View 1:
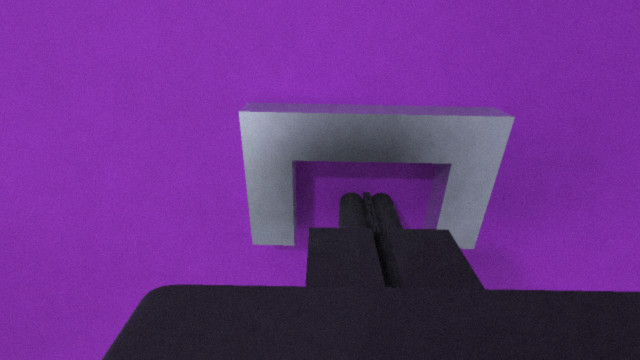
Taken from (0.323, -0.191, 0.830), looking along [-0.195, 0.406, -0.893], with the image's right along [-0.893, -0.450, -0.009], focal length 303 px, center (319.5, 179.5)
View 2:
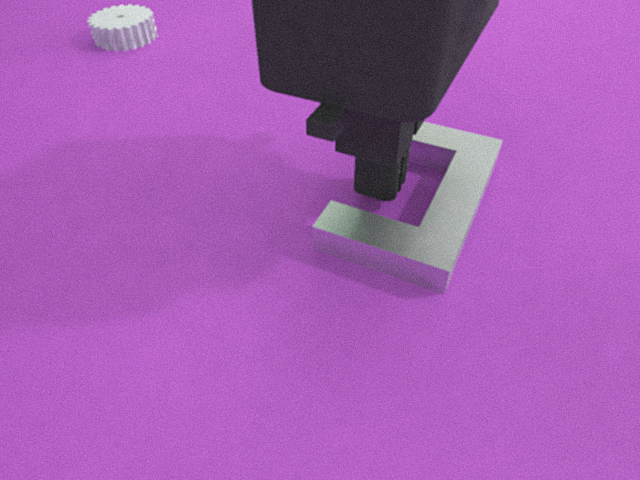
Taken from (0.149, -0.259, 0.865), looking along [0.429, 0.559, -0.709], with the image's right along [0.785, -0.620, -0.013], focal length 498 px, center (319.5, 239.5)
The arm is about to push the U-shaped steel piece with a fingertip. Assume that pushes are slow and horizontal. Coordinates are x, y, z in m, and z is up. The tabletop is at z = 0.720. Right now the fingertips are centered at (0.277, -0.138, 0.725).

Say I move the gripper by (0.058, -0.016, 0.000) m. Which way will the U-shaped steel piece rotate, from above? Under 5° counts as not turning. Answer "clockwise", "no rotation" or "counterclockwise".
clockwise

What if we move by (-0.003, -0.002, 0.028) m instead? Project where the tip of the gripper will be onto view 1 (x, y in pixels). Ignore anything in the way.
(387, 257)
